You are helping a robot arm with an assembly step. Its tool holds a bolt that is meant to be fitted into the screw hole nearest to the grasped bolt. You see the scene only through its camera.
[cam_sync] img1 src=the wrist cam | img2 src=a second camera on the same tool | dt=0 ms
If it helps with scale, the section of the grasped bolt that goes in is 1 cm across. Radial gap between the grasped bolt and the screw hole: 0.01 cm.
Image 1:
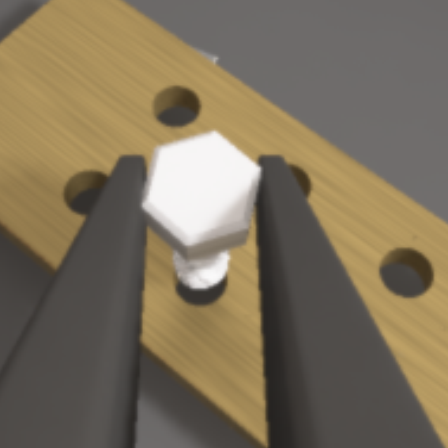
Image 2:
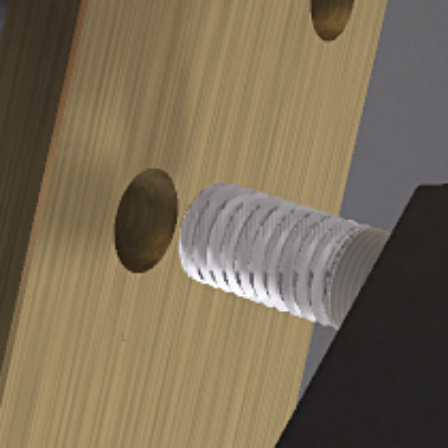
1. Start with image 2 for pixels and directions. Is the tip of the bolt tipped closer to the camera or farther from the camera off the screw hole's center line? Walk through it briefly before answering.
If it were straight, the bolt would be seen about 59° from end-on
It's seen about 55° from end-on
Its back end leans 59 - 55 = 4° closer to the camera, so its tip points farther from the camera
Answer: Farther

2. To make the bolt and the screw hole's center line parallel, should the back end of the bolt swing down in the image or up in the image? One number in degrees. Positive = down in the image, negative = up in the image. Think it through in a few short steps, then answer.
Tip at (209, 230)
10 mm back along its center line: (296, 258)
If it were straight, that would be at (301, 252)
The difference has a component of 7.5 px down in the image
At about 10.88 px/mm, that's 7.5 / 10.88 = 0.7 mm
Its back end leans asin(0.7 / 10) = 4° that way, so its tip points up in the image
Answer: -4

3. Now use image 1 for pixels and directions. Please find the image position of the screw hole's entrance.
(200, 280)

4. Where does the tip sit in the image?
(200, 262)

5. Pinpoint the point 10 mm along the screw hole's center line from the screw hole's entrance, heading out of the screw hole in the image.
(200, 259)

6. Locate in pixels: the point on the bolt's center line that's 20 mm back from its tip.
(200, 225)

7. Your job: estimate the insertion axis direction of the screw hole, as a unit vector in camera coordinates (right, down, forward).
[0.00, 0.44, 0.90]

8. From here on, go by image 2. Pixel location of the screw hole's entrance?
(147, 221)

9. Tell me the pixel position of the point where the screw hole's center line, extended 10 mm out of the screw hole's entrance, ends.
(236, 242)

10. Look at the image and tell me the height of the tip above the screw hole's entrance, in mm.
6.5

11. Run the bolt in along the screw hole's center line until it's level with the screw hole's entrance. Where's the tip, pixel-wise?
(151, 216)

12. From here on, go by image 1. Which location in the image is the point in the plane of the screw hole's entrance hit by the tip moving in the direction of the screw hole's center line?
(200, 276)

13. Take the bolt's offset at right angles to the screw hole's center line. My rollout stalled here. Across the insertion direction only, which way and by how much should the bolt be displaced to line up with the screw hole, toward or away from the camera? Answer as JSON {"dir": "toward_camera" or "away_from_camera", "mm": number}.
{"dir": "toward_camera", "mm": 0.8}

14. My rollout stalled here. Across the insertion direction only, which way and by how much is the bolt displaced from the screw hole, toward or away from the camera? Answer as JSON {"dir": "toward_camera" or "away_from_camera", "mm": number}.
{"dir": "away_from_camera", "mm": 0.8}
